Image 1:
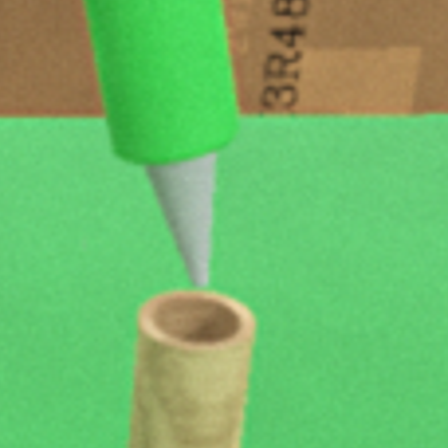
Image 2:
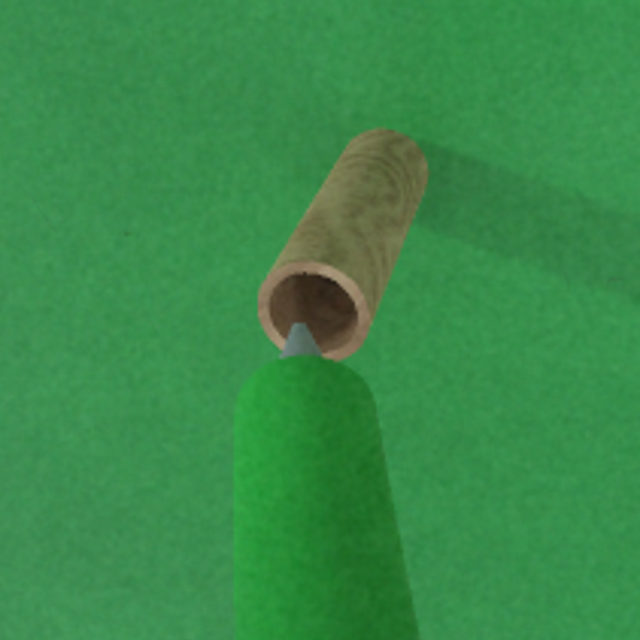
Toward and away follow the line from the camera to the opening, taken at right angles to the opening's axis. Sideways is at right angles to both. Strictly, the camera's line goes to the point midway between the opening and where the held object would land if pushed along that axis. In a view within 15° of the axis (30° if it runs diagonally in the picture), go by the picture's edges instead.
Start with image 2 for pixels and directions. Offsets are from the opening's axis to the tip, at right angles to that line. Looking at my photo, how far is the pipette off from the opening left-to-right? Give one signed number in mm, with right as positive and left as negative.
-1 mm
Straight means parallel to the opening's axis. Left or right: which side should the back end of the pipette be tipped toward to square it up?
Left
